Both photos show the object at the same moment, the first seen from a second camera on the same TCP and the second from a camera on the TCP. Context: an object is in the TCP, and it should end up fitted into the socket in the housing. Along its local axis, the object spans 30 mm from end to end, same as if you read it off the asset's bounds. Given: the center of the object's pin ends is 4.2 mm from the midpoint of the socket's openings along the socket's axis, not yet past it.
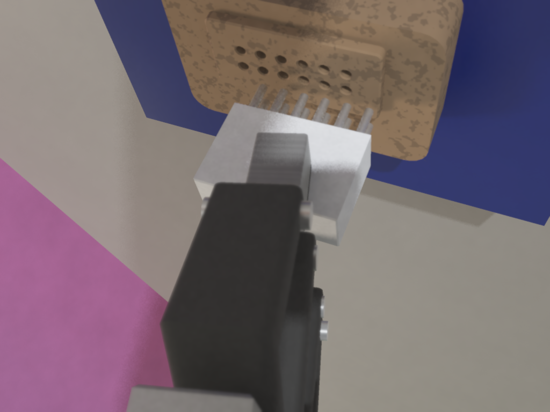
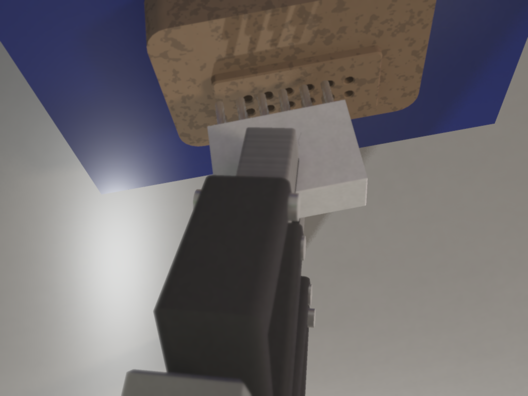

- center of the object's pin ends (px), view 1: (315, 106)
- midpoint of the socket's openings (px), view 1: (292, 70)
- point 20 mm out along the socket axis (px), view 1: (258, 137)
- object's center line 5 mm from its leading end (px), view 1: (308, 122)
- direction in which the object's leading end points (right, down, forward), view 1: [0.38, -0.82, 0.44]
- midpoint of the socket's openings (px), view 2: (299, 96)
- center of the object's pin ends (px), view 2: (272, 100)
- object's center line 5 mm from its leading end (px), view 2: (276, 116)
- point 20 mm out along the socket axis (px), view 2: (314, 161)
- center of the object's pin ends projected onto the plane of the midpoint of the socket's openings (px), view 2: (270, 87)
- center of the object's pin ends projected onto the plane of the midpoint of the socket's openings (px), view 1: (322, 92)
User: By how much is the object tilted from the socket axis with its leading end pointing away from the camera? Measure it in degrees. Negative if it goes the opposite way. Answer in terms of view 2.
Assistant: 0
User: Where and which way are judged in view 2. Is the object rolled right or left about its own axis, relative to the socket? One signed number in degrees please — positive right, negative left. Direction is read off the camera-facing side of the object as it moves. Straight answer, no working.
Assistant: -1
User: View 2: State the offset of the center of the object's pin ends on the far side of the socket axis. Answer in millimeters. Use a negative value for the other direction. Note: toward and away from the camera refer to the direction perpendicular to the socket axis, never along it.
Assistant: -5.7
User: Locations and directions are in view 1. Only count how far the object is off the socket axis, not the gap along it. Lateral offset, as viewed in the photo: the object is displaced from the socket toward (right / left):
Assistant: Right
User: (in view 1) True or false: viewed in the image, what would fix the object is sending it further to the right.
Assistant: False
